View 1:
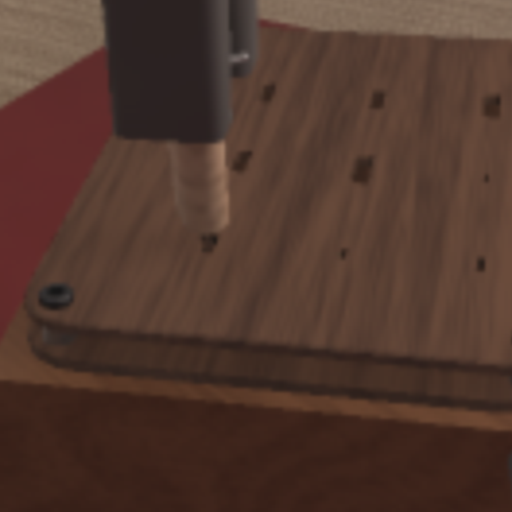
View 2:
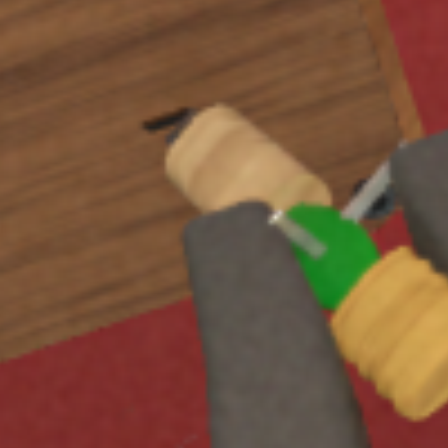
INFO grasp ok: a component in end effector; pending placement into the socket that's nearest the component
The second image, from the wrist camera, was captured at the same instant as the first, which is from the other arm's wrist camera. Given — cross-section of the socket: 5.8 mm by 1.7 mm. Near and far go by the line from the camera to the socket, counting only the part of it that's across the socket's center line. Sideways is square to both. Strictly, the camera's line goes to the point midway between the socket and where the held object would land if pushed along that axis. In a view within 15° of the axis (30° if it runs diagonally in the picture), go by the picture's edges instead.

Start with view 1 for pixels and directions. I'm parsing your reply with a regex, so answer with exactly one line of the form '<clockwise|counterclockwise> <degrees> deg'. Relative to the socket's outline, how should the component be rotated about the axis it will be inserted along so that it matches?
clockwise 27 deg

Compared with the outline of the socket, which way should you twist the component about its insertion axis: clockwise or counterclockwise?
Twist it clockwise.

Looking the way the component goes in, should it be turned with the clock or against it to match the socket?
With it

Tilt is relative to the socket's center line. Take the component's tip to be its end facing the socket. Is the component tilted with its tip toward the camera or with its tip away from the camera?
It's tilted 14° with its tip away from the camera.

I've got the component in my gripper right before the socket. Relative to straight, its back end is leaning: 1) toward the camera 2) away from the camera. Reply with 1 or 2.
1

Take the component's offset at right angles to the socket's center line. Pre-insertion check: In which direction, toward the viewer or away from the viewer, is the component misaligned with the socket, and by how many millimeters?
Toward the viewer, 1 mm

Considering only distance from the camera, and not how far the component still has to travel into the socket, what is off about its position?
It is too close to the camera

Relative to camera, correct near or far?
Far
